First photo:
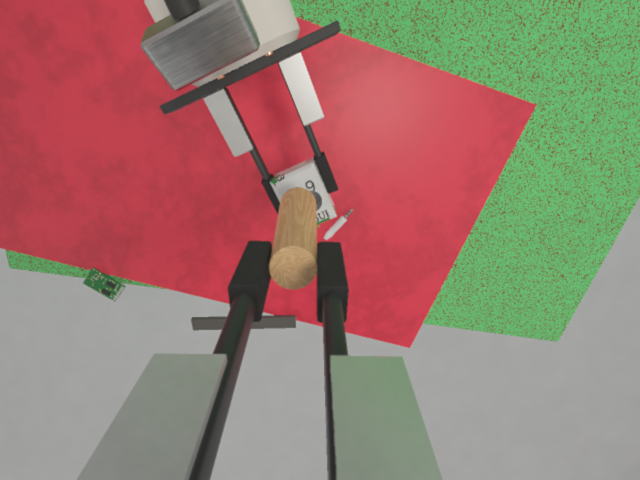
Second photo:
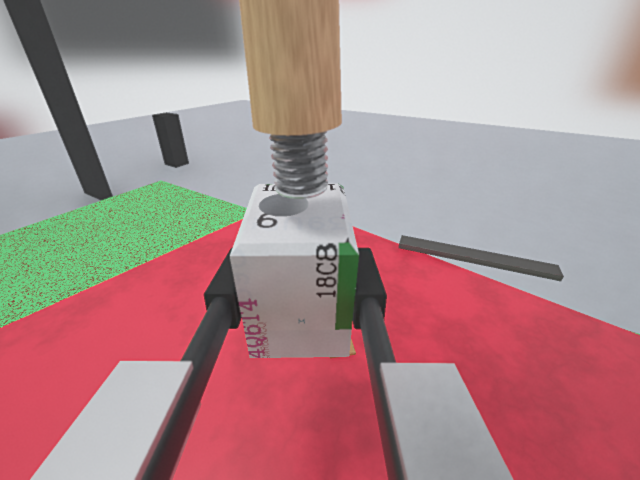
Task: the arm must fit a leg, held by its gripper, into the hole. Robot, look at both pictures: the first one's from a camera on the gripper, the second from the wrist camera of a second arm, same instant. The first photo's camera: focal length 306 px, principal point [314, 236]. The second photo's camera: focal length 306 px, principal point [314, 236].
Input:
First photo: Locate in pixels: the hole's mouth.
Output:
[311, 201]

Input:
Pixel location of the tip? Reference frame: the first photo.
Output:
[298, 199]

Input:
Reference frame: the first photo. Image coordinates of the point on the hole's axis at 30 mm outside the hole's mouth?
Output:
[310, 212]

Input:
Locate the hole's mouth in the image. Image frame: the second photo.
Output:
[283, 204]

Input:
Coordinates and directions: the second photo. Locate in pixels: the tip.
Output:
[301, 188]

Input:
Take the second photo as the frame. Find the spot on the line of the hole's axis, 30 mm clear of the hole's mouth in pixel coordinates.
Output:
[277, 107]

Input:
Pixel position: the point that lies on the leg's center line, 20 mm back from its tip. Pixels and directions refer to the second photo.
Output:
[297, 117]

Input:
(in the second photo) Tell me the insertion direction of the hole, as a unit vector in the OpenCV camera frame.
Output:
[0.00, 0.83, 0.55]

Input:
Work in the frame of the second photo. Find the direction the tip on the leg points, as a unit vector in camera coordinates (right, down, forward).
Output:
[0.04, 0.84, 0.55]

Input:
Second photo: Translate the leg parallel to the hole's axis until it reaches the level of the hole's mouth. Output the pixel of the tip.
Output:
[302, 214]

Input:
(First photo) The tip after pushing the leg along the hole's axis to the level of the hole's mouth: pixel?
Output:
[299, 196]

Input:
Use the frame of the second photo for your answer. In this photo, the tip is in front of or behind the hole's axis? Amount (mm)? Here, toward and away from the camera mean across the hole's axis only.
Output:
In front, 7 mm

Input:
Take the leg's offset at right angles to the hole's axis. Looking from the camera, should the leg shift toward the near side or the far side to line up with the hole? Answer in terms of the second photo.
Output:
Far side

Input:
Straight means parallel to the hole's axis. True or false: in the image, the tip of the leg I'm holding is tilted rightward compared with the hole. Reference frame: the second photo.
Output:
True

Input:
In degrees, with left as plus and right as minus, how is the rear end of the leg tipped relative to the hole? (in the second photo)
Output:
+2°
